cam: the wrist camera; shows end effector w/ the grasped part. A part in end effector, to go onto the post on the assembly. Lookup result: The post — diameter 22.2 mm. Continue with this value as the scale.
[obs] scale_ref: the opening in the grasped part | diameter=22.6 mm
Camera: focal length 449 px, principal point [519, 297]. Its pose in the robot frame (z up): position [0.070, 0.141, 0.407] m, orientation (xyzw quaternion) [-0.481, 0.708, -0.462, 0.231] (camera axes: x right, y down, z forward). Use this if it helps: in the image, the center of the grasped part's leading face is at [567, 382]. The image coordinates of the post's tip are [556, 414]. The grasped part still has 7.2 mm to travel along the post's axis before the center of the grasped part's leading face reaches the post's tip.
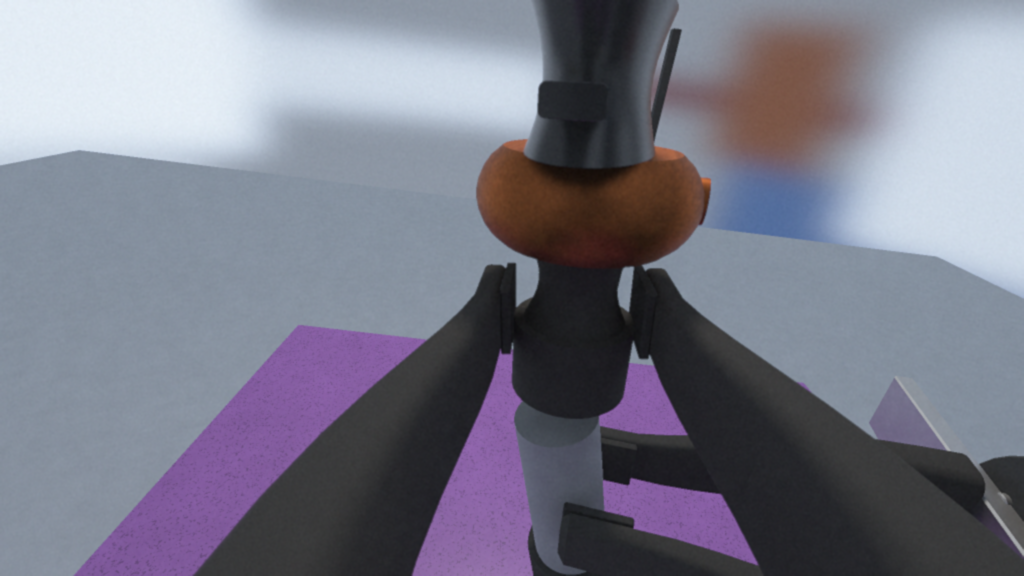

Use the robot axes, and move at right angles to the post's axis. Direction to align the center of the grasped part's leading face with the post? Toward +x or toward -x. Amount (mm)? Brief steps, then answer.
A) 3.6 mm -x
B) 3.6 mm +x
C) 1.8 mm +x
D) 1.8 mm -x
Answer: Move to the right ≈ -3.8 mm, along [-0.43, -0.87, 0.24]
Move away from the viewer ≈ -3.8 mm, along [0.90, -0.44, 0.00]
x: -3.8 × -0.43 + -3.8 × 0.9 = -1.8 mm
Answer: D

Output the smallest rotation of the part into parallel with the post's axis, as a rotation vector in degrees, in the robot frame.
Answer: [-10, 1, 1]

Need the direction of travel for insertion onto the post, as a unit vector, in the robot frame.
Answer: [-0.10, -0.22, -0.97]

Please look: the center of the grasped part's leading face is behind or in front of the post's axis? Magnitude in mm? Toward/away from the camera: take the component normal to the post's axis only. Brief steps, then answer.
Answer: Leading end at [567, 382], post at [556, 414]
Gap along the axis ≈ 7.2 mm
Pushed straight on, it lands at [569, 403]
Its miss has a component of 10.1 px away from the viewer
Scale that way ≈ 2.62 px/mm
Offset = 10.1 / 2.62 = 3.9 mm
Answer: behind, 3.9 mm

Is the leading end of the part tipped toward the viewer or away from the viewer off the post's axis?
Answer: toward

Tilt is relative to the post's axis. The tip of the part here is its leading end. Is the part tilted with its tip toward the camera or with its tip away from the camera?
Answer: It's tilted 3° with its tip toward the camera.

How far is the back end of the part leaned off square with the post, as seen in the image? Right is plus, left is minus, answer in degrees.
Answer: 10°
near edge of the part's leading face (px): [572, 419]
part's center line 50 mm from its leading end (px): [587, 189]
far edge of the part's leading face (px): [563, 352]
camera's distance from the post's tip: 12.2 cm
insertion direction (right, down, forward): [0.13, 0.88, 0.47]
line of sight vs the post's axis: 47°
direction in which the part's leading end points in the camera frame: [-0.04, 0.91, 0.42]
